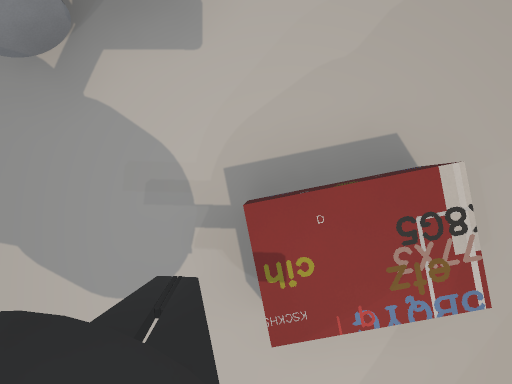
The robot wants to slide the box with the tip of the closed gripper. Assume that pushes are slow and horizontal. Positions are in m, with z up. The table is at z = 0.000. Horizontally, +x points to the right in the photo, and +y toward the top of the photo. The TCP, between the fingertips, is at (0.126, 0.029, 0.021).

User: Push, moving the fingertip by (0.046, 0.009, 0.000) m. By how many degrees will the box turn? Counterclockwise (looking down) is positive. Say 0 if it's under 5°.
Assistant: 0

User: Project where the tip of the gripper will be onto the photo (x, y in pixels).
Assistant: (286, 261)

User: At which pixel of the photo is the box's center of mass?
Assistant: (353, 246)

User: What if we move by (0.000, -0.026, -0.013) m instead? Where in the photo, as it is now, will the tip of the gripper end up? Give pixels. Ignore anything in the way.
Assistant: (186, 326)

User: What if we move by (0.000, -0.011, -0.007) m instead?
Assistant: (183, 298)
